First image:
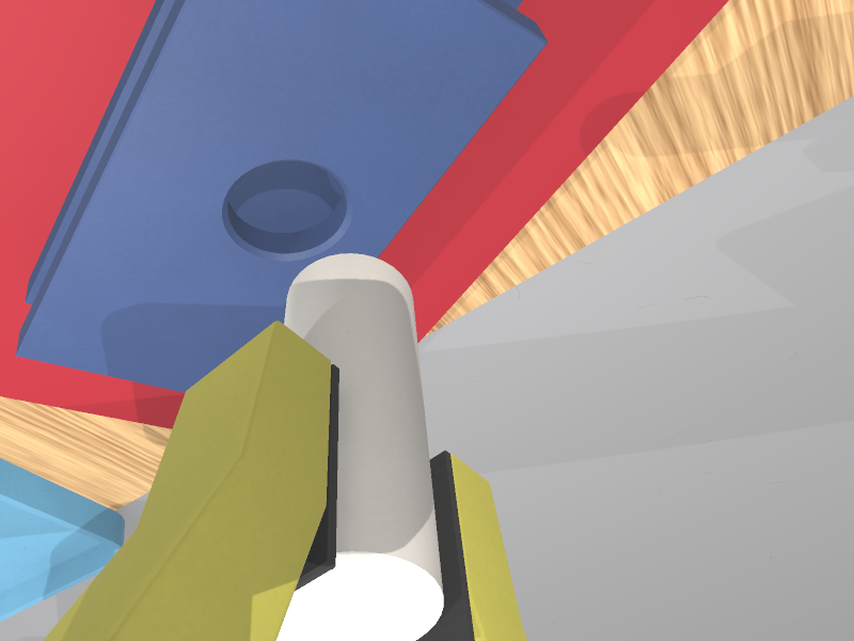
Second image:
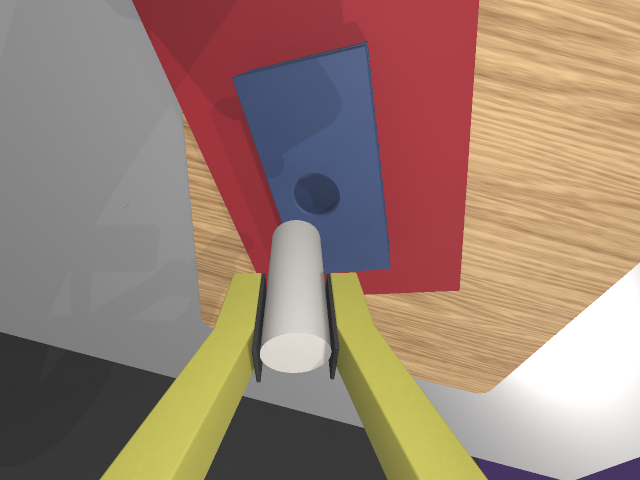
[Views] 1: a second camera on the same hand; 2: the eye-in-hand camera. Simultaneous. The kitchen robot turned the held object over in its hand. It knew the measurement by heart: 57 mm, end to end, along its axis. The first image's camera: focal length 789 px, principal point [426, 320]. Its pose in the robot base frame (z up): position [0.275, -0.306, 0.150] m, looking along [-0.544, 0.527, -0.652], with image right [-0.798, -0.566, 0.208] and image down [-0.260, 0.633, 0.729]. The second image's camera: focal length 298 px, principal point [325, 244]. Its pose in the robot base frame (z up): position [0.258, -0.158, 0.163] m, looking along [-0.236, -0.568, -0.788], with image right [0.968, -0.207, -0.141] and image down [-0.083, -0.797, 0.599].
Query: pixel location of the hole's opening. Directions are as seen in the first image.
[288, 213]
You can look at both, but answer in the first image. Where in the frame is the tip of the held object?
[350, 306]
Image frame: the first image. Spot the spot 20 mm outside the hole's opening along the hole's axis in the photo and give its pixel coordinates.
[299, 285]
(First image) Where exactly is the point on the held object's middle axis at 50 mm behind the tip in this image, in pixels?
[349, 558]
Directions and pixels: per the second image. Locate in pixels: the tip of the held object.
[296, 240]
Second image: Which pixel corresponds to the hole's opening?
[315, 196]
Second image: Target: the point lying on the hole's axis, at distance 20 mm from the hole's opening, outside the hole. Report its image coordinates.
[308, 216]
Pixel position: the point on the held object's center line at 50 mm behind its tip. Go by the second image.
[296, 335]
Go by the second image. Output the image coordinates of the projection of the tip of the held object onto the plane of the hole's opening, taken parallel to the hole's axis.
[308, 207]
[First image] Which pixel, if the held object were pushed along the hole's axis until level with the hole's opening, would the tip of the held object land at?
[329, 199]
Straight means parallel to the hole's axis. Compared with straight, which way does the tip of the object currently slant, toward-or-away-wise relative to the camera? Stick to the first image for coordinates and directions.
Away from the camera
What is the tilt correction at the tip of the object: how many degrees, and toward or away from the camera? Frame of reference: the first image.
10° toward the camera
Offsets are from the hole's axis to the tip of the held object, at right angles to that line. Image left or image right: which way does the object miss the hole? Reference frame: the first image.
Image right
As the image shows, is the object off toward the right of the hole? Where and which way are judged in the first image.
Yes
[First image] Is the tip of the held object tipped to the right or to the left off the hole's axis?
Right
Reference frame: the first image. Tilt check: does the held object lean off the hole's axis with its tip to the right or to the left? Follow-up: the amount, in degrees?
Right, 7°
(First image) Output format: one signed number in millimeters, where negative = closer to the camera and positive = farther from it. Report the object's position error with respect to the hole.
-1.9
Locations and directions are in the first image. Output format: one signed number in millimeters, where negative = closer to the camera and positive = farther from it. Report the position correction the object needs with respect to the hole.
1.9
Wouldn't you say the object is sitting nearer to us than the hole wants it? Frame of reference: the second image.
No
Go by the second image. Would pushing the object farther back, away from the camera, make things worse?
Yes
